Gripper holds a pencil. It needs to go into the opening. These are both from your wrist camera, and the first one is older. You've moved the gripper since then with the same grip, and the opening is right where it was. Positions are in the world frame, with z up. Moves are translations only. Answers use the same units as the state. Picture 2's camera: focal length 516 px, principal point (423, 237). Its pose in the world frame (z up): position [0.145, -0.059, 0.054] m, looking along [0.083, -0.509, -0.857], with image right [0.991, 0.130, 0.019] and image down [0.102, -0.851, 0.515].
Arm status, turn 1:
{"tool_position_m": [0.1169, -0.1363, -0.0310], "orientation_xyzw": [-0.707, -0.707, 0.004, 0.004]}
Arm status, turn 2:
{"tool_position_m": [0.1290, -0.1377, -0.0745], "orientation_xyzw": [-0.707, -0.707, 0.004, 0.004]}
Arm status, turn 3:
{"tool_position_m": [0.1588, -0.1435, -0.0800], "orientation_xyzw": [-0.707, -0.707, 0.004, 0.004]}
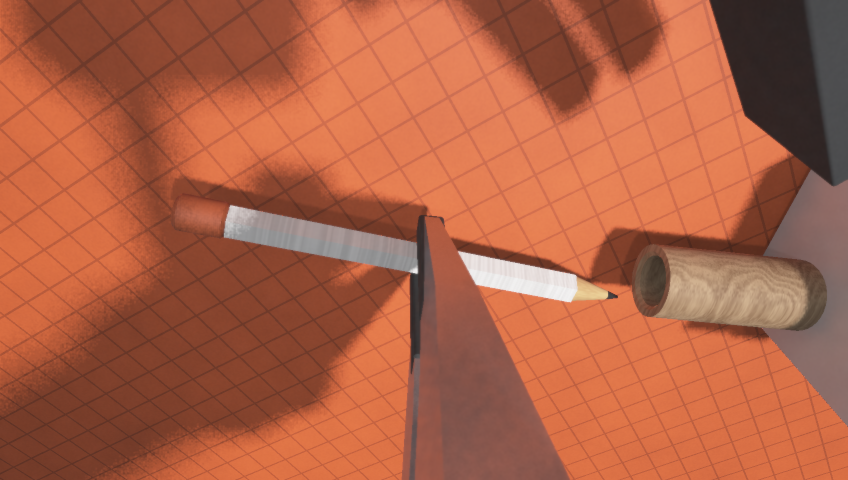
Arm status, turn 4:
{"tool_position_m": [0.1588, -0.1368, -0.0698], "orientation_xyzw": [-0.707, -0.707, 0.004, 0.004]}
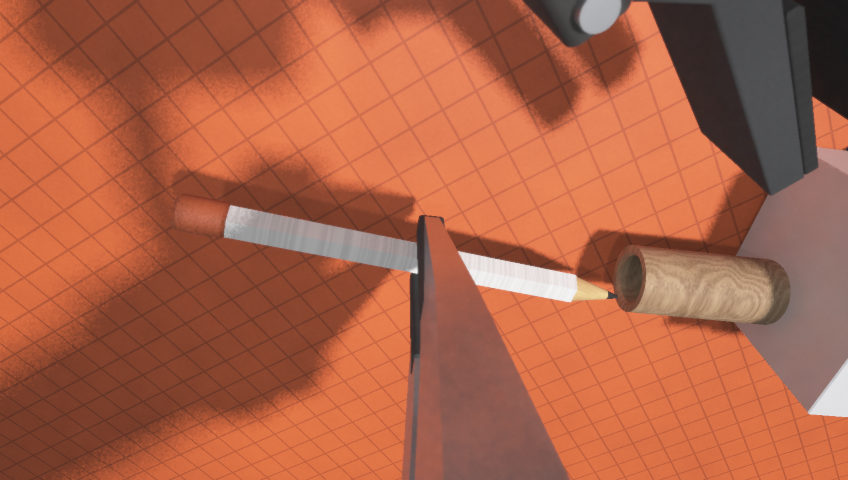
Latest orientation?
[-0.707, -0.707, 0.004, 0.004]
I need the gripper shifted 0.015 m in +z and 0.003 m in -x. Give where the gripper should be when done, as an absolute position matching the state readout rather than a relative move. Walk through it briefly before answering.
Now at [0.1588, -0.1368, -0.0698]
Move by [-0.0030, 0.0000, 0.0150]
x: 0.1588 - 0.0030 = 0.1558
y: -0.1368 + 0.0000 = -0.1368
z: -0.0698 + 0.0150 = -0.0548
=> [0.1558, -0.1368, -0.0548]
